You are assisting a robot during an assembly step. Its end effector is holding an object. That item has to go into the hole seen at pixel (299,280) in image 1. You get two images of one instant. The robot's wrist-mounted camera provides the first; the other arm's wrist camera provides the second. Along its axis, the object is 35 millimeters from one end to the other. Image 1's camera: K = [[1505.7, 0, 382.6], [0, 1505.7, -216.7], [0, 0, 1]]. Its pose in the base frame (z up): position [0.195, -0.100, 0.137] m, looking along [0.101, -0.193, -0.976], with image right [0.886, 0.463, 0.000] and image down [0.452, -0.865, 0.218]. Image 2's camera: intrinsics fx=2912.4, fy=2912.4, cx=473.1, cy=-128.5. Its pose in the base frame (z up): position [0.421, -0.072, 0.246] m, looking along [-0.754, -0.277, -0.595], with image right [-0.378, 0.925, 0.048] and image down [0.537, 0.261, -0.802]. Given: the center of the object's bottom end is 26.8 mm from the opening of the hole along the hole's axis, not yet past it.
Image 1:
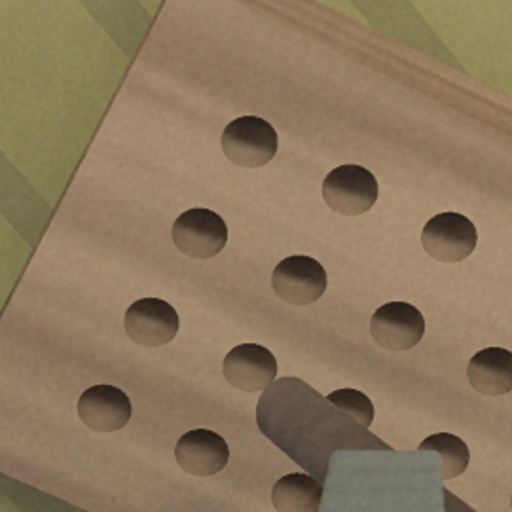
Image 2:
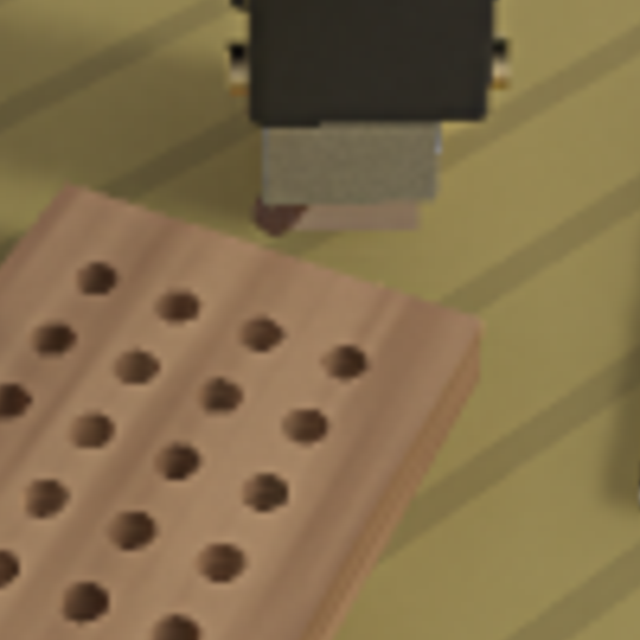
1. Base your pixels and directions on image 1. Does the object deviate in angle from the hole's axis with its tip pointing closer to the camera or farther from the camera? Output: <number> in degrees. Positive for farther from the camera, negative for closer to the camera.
18

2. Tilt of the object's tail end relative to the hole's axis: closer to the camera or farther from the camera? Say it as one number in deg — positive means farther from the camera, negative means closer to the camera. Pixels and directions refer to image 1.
-18

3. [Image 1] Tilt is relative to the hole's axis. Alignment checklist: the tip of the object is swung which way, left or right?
left

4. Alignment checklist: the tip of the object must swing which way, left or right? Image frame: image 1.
right

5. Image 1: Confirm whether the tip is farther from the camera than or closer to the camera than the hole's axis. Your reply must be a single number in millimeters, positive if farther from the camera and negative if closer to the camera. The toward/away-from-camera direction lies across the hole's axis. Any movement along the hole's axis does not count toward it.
-5.6

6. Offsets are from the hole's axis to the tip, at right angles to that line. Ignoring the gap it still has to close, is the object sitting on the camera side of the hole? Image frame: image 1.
Yes

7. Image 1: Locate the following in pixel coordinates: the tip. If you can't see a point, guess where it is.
(281, 405)

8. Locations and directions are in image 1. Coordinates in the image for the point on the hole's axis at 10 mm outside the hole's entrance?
(293, 342)

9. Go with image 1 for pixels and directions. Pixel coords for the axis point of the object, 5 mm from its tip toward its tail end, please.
(309, 428)

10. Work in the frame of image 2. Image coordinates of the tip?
(272, 216)

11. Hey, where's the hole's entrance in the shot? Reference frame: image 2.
(219, 396)

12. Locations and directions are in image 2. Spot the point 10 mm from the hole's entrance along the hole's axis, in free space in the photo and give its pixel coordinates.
(219, 331)

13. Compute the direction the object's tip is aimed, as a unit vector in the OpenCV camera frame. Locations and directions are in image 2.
[-0.31, 0.41, 0.86]

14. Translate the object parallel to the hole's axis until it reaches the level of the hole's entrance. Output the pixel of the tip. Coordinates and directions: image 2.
(271, 395)

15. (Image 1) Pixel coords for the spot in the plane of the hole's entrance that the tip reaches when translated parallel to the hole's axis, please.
(300, 225)

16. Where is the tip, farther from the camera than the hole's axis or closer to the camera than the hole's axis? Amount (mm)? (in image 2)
0.0 mm

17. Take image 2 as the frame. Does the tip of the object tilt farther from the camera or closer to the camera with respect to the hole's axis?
Farther

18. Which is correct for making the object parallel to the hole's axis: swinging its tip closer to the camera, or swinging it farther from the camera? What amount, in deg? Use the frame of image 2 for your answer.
28° closer
